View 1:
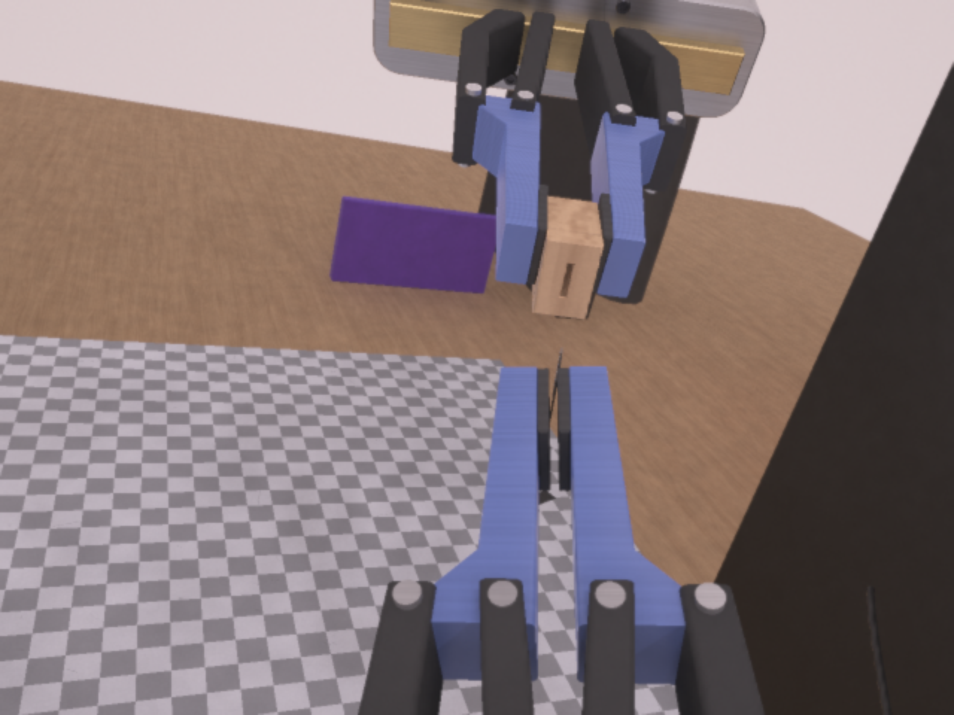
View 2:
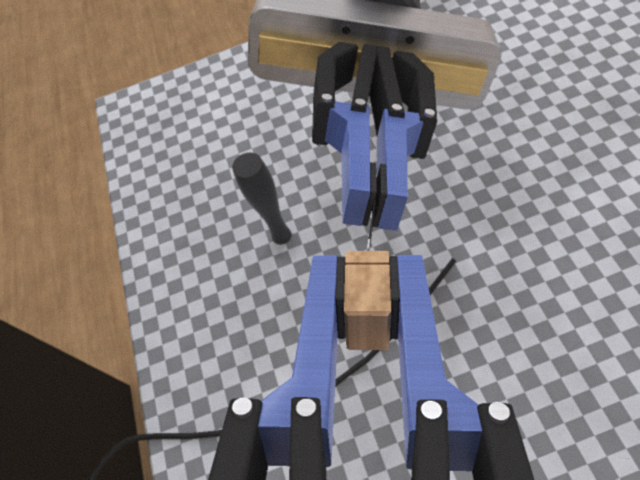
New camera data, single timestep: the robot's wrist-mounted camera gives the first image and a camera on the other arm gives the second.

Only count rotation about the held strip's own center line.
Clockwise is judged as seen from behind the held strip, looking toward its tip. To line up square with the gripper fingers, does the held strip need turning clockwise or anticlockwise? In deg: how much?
Anticlockwise, 10.9°
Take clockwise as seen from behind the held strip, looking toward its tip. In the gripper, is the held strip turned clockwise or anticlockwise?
Clockwise
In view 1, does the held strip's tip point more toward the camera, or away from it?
Away
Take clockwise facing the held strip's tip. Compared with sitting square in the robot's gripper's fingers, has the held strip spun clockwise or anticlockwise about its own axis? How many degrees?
Anticlockwise, 10.9°
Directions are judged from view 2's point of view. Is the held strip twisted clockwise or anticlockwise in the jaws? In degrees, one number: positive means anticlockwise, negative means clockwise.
10.9
